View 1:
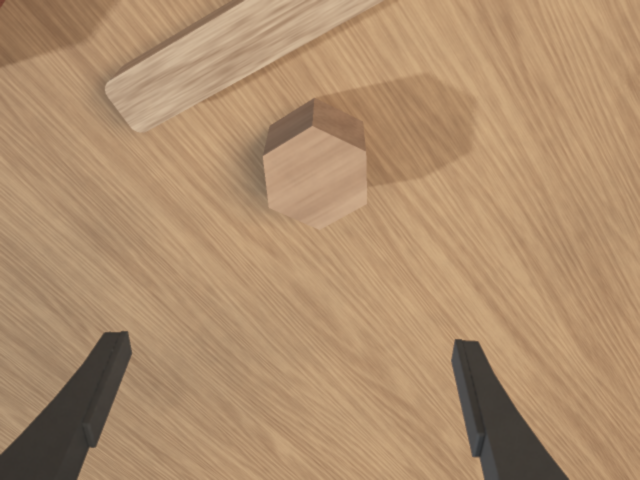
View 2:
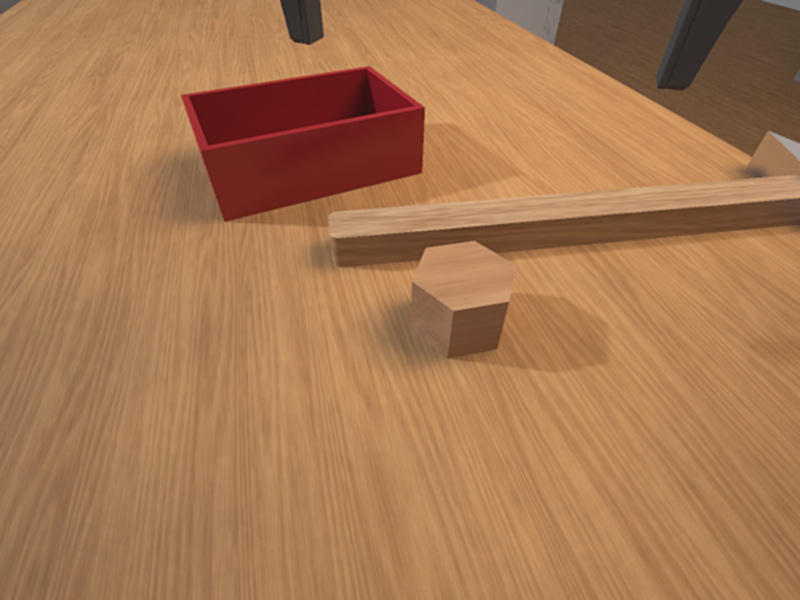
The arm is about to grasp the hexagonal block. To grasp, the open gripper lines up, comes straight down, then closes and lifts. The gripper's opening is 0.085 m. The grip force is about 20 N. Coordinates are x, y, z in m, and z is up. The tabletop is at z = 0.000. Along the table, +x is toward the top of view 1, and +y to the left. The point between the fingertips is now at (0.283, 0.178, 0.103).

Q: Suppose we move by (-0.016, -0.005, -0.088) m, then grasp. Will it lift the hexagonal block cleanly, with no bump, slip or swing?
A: No
